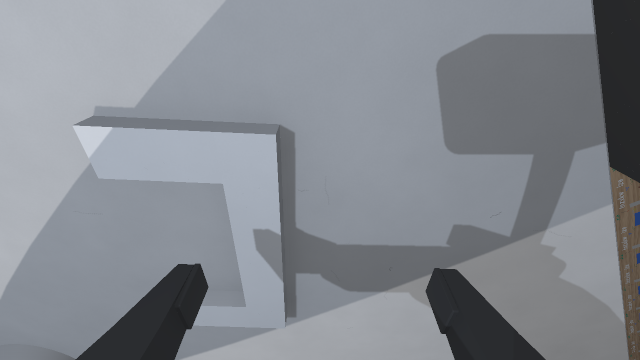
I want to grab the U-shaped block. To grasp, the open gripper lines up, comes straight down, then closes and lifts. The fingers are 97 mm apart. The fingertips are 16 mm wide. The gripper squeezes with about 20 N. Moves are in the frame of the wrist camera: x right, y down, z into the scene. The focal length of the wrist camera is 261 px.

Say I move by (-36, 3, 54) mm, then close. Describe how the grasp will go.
It's held firmly, and lifts cleanly.

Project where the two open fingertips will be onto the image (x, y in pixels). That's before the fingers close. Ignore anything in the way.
(185, 249) and (337, 252)

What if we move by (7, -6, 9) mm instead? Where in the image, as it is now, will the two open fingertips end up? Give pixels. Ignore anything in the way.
(230, 254) and (436, 258)
